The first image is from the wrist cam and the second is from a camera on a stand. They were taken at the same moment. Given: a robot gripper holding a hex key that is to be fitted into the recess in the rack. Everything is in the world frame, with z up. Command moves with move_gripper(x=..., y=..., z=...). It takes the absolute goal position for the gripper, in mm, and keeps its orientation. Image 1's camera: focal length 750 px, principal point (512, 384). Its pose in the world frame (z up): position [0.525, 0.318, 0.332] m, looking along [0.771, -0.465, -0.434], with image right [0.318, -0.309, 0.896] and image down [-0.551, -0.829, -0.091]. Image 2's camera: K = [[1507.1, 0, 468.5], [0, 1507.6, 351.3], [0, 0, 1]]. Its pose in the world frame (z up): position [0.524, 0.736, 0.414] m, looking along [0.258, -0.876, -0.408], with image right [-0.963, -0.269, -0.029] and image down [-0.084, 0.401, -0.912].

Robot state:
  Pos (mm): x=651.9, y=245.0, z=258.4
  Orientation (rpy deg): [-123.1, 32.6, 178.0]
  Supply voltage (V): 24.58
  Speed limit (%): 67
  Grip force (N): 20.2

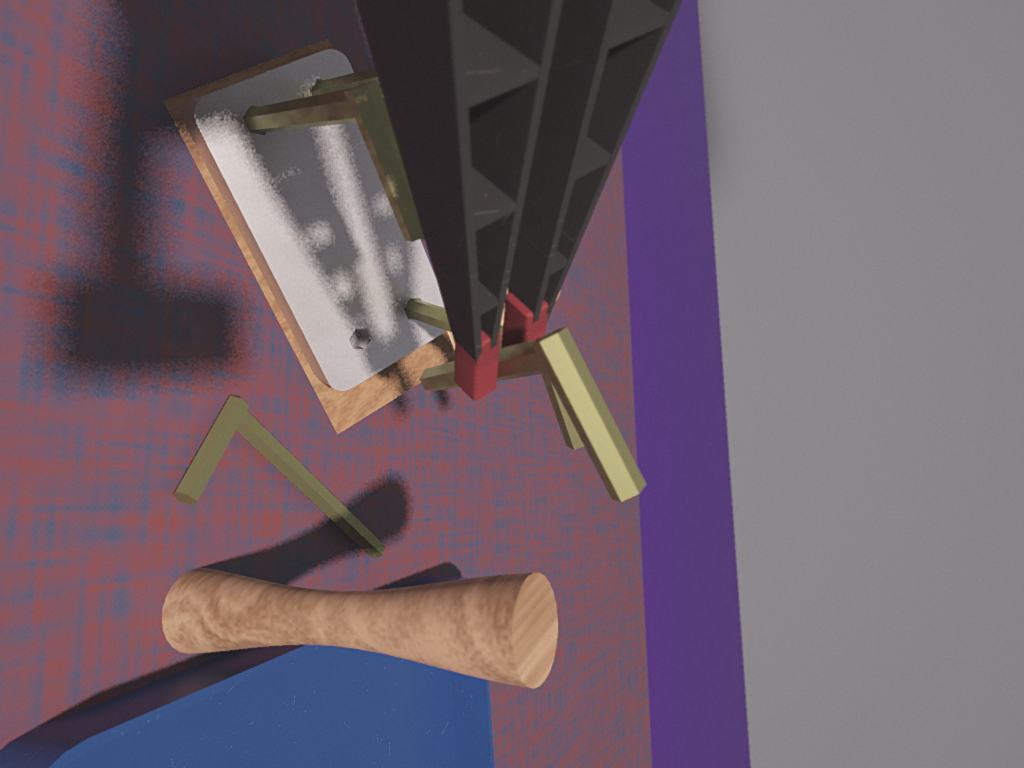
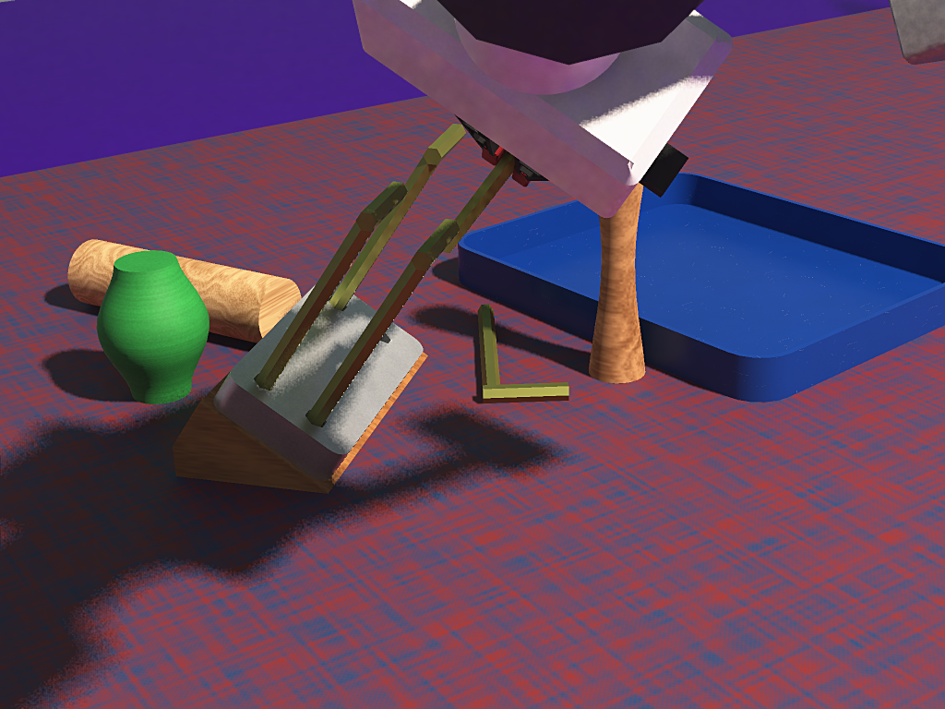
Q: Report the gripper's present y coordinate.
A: 245.0 mm

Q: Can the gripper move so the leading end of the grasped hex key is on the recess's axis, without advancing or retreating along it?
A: move_gripper(x=652.0, y=248.3, z=258.4)
